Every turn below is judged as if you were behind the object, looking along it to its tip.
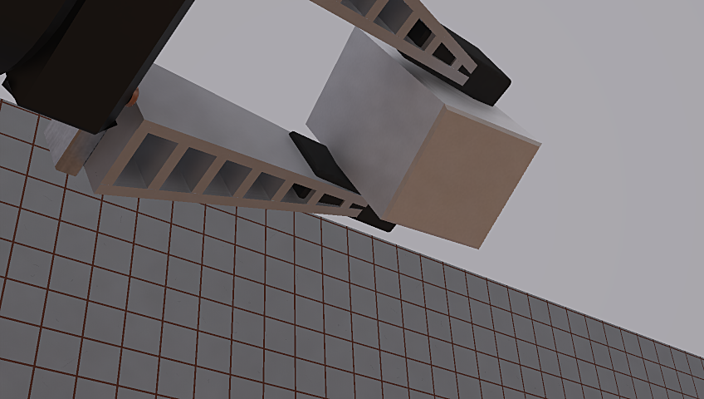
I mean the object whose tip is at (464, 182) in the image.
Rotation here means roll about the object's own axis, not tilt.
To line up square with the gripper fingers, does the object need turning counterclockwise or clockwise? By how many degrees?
Counterclockwise, 8°
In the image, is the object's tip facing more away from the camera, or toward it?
Toward
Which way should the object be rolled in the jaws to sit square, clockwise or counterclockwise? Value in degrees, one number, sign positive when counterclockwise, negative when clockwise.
8
